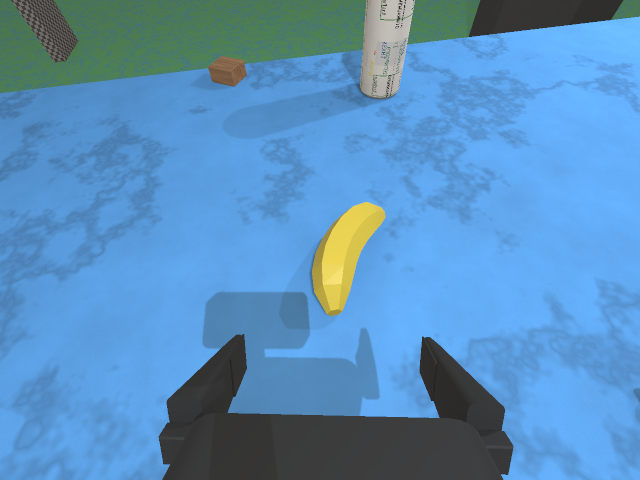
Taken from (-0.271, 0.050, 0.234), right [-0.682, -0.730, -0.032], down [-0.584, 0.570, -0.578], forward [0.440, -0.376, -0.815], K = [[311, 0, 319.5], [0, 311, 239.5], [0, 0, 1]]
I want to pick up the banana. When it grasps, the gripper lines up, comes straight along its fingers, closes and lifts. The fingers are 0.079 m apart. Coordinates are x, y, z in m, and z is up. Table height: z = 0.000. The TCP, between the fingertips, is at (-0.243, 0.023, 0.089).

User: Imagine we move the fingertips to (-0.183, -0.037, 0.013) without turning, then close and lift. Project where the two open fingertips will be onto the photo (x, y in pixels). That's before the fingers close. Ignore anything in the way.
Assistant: (284, 271) and (382, 271)

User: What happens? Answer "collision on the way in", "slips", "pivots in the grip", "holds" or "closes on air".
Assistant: holds

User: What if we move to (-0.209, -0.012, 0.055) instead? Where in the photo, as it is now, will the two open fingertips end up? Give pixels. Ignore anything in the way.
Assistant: (272, 289) and (397, 290)

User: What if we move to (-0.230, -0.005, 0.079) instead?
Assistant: (278, 303) and (427, 304)

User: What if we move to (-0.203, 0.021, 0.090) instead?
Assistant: (203, 291) and (357, 292)

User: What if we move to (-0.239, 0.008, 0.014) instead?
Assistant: (285, 363) and (402, 365)
